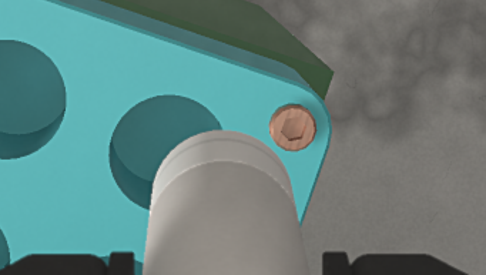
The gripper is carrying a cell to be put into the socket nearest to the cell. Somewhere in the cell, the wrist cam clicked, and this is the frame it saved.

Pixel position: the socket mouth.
(168, 154)
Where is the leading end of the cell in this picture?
(222, 196)
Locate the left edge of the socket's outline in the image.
(108, 154)
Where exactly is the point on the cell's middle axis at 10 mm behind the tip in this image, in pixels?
(223, 234)
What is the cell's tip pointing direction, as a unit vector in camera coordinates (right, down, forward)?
[0.00, -0.14, 0.99]
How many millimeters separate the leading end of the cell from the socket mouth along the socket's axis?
Hard to tell when looking along the axis: probably 28 to 45 mm. A look from the side would help.
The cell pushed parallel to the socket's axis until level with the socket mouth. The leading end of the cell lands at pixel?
(205, 137)
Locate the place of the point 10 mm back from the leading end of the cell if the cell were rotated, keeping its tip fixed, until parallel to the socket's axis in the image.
(229, 223)
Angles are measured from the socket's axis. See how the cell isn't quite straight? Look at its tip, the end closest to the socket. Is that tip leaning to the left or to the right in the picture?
Right
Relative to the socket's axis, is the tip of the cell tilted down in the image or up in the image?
up
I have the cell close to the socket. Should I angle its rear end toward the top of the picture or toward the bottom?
Top
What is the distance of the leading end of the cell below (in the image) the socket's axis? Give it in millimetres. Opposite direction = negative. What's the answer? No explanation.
-2.1
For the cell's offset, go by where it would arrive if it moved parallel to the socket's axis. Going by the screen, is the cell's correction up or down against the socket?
The correction is down on the screen.
